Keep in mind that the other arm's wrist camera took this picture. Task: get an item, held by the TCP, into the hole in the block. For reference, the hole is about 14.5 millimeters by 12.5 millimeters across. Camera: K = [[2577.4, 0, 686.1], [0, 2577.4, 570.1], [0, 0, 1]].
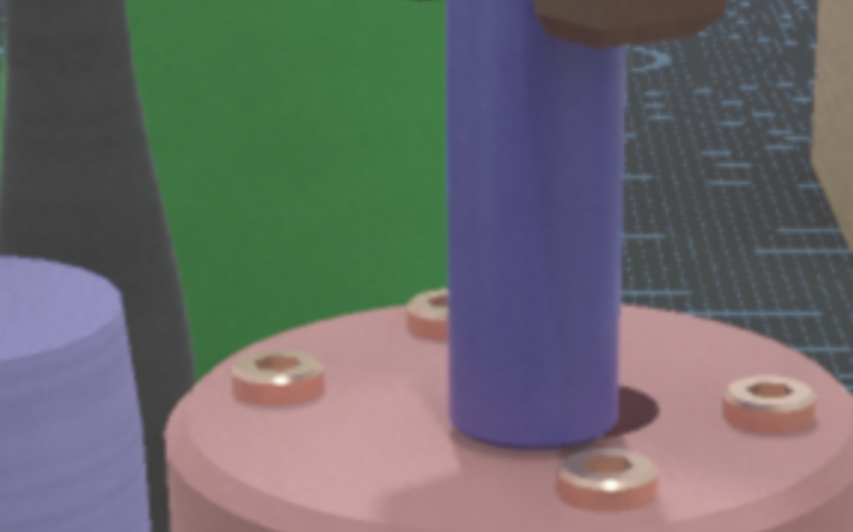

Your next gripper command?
Twist the item 12° anticlockwise, as seen from its tail end. Shift the item 3.0 mm to the right and 4.5 mm further from the camera. Then slide it straight in.
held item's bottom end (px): (533, 424)
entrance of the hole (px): (574, 408)
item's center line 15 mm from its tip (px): (534, 219)
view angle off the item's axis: 70°
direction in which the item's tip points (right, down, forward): [-0.03, 0.92, 0.39]
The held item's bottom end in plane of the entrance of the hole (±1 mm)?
yes
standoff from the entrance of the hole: 0.5 mm
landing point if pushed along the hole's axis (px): (533, 430)
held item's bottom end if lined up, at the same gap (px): (574, 402)
